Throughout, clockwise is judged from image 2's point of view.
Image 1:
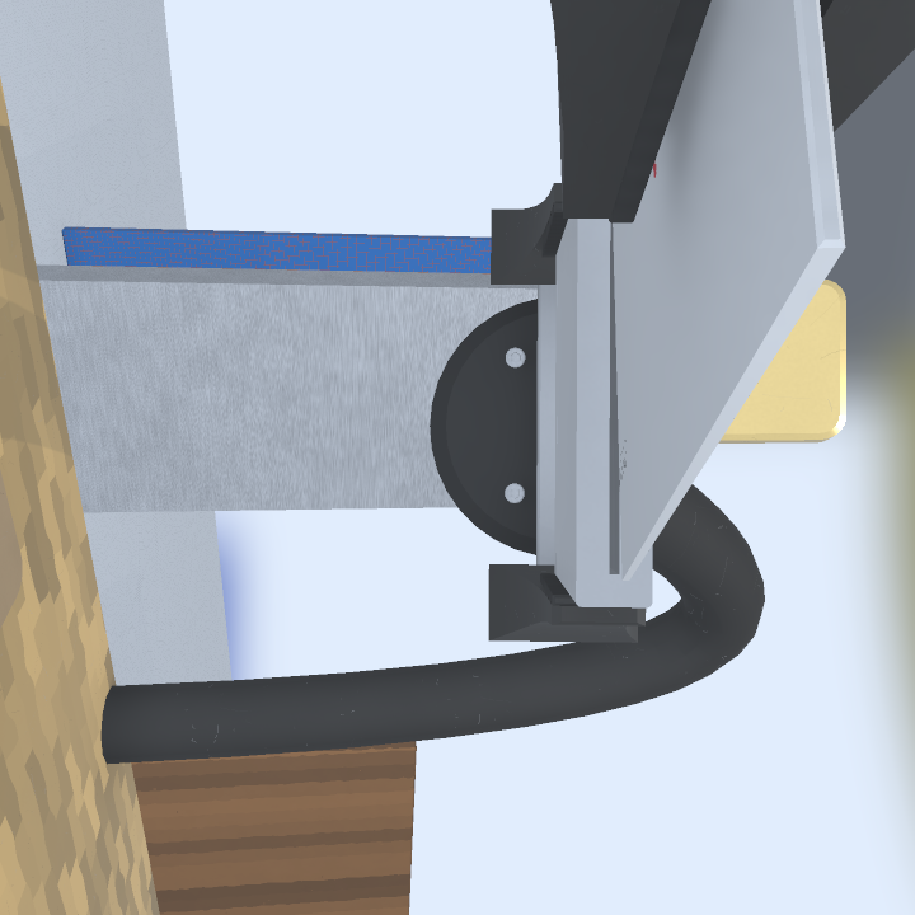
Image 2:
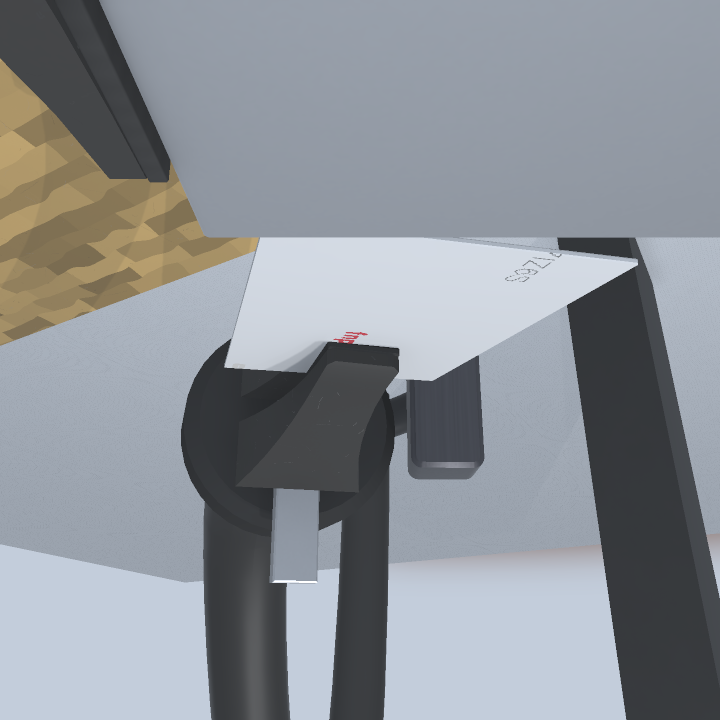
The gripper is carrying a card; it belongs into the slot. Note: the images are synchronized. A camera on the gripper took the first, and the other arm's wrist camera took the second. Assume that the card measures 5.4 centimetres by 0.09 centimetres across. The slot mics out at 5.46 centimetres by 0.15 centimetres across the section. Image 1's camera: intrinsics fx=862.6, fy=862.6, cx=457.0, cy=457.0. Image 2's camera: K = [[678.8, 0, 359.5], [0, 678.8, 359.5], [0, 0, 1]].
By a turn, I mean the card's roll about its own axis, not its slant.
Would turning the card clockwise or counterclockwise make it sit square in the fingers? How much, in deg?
1° clockwise
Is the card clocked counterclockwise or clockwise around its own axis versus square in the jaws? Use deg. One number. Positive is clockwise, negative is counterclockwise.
-1
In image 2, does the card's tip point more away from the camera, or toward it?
Toward
